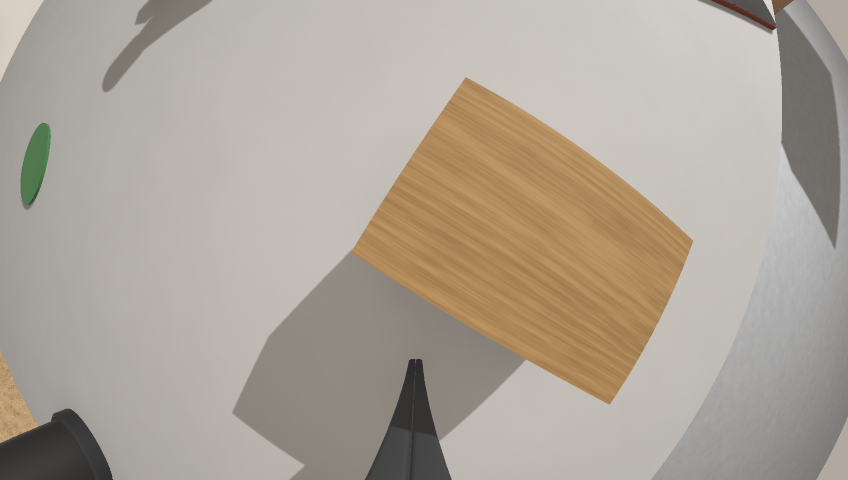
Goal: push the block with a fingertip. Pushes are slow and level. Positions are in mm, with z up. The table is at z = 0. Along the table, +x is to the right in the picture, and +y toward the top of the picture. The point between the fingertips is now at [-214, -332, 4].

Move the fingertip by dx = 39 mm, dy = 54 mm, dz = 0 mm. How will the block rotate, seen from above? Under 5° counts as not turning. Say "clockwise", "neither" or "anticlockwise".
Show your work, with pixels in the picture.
The push goes from [415, 363] to [504, 244].
In the picture, it goes mostly up.
The center of mass is at [517, 249]. Projected to the push's height, it's at [500, 250].
The push's line passes through the center of mass.
Pushing up, through the center of mass, slides it with almost no turn.
Answer: neither

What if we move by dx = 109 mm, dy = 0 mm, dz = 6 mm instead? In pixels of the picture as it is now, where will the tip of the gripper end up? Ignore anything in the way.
[637, 351]

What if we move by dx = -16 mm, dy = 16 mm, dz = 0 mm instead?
[379, 329]

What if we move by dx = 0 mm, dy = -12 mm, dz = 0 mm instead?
[416, 387]

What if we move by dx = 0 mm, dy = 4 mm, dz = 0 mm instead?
[415, 354]
